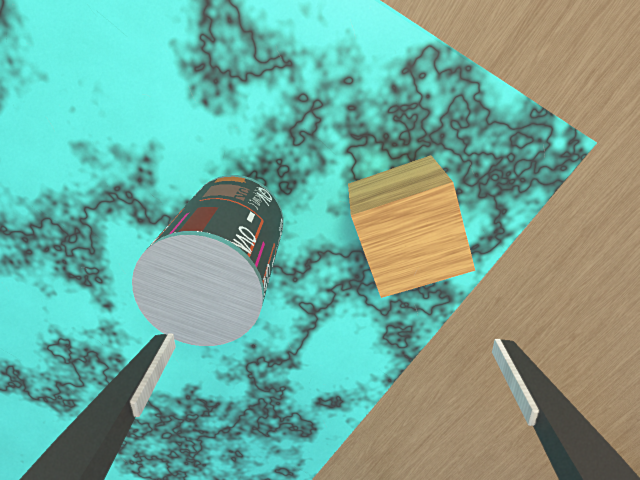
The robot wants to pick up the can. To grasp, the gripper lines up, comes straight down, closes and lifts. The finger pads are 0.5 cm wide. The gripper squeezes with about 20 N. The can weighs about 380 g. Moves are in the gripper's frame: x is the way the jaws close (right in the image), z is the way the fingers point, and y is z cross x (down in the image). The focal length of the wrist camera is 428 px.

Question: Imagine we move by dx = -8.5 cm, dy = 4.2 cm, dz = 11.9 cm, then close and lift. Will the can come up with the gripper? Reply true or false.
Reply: true
